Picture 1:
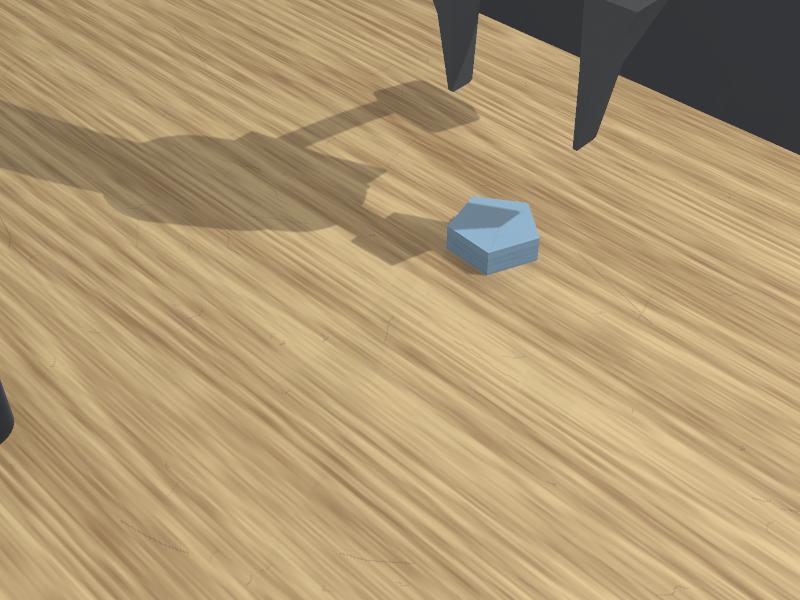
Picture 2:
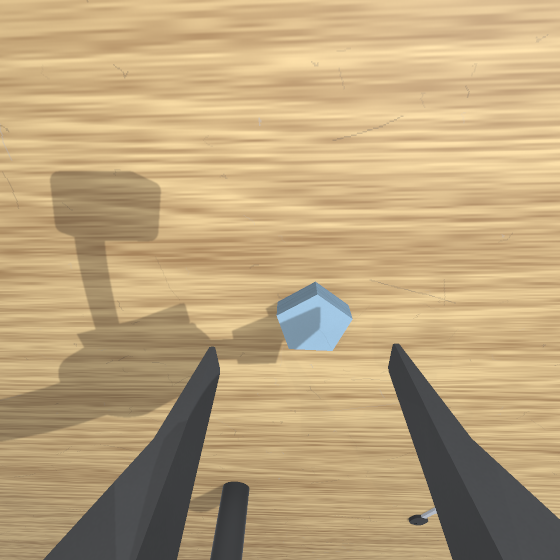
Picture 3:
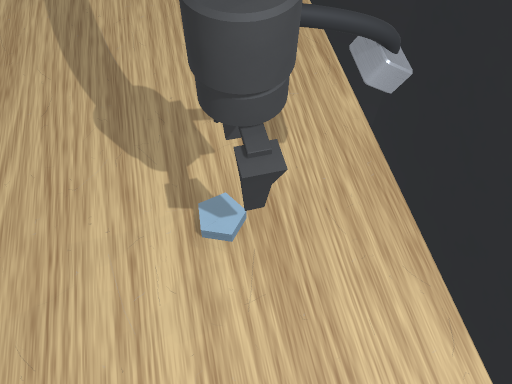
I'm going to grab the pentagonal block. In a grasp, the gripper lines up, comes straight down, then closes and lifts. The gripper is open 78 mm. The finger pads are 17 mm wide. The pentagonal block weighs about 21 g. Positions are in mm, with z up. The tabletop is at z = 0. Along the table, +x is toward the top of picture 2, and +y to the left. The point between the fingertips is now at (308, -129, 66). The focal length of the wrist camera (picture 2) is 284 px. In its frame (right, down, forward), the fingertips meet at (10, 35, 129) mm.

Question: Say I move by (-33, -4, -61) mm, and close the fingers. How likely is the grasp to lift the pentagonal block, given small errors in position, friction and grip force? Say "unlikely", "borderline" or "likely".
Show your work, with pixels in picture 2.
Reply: Open fingertips: (247, 326) and (358, 324)
Their height above the table: 4 mm
Way in: clear.
The fingers overlap it by 11 mm from their tips.
Width at the pads: 43 mm
Once gripped, the pads press on it about 20° from head-on.
Weight: about 21 g
Center of mass: (312, 319), 7 mm horizontally from the middle of where it's gripped
The pads can hold that.
Answer: likely

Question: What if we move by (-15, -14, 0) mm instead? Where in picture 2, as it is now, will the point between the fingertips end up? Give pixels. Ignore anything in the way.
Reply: (331, 379)
